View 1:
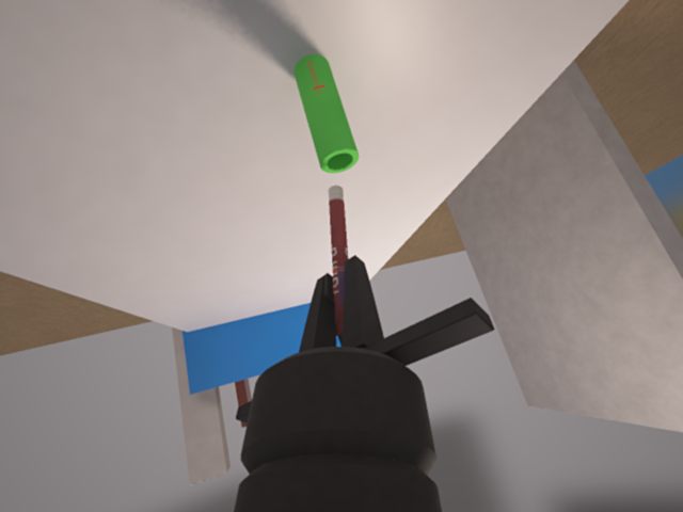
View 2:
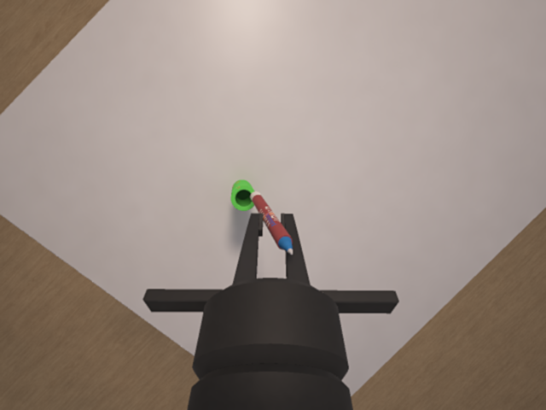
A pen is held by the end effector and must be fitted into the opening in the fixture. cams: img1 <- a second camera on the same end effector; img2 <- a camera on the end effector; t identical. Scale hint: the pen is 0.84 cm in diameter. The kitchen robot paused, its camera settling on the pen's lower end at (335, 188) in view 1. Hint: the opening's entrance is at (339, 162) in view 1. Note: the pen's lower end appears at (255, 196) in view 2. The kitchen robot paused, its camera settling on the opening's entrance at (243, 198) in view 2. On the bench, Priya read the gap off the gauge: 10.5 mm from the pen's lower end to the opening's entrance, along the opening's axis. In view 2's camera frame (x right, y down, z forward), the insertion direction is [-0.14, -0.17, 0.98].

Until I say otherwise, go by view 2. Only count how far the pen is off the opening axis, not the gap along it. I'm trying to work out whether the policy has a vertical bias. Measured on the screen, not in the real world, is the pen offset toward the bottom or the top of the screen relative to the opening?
Top
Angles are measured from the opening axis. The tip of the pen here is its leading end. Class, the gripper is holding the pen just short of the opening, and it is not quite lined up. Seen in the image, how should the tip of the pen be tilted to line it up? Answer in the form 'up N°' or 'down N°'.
down 10.0°
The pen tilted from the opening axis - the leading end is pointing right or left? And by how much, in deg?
6.7° left
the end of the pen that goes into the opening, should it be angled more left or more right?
right
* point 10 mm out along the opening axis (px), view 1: (344, 178)
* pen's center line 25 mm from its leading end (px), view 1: (338, 229)
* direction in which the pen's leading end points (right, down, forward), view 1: [-0.06, -0.93, 0.35]
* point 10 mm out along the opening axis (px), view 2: (244, 200)
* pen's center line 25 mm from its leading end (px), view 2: (262, 206)
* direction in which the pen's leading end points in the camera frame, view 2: [-0.25, -0.33, 0.91]
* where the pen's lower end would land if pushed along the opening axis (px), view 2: (254, 194)
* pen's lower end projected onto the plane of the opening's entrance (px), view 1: (330, 172)
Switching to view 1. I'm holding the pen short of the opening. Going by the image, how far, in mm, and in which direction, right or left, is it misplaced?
6.3 mm, left
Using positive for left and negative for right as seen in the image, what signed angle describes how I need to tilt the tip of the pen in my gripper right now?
10.7°
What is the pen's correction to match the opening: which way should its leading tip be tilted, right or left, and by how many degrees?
Left, 10.7 degrees
